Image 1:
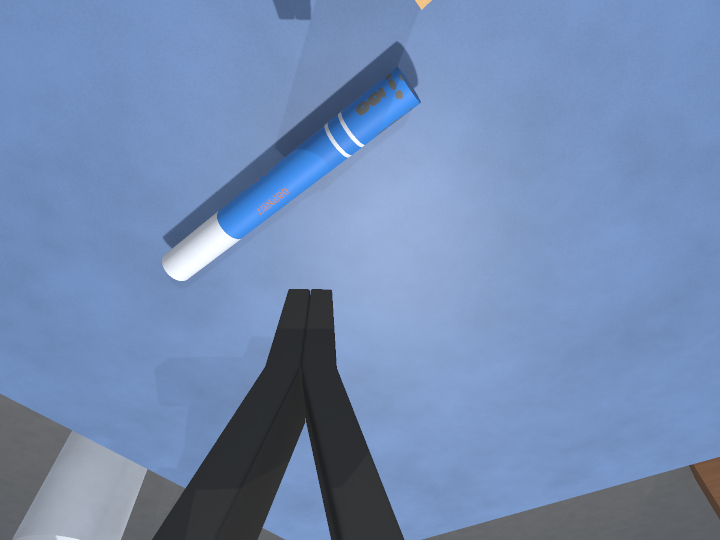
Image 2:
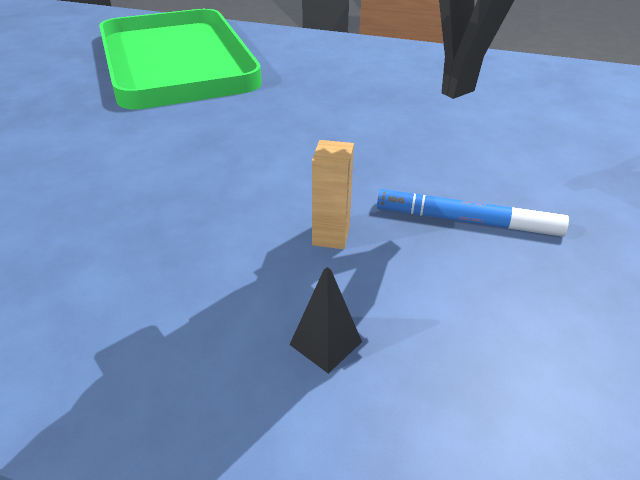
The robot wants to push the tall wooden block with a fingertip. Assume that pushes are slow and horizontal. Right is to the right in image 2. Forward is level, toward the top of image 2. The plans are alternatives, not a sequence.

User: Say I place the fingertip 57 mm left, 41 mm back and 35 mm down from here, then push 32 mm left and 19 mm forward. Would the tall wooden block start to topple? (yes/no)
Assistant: yes

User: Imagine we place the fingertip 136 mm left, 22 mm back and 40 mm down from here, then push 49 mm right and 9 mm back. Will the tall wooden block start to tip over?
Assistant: Yes.

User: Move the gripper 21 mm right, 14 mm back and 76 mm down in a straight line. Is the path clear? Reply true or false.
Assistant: true

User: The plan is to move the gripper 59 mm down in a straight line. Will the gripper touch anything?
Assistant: No
